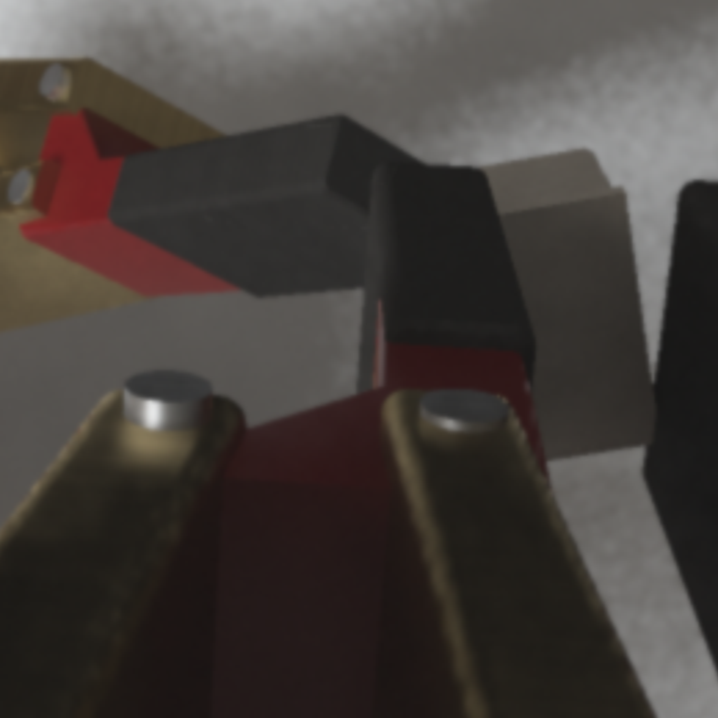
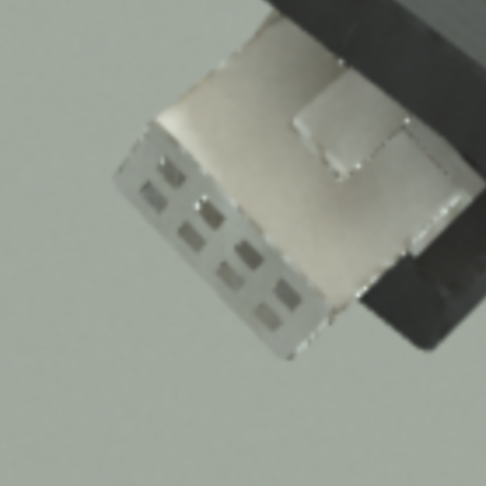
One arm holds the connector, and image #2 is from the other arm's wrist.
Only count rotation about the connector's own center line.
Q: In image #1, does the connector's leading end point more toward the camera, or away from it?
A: Away
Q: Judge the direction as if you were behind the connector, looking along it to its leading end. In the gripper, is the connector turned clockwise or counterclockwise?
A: Counterclockwise
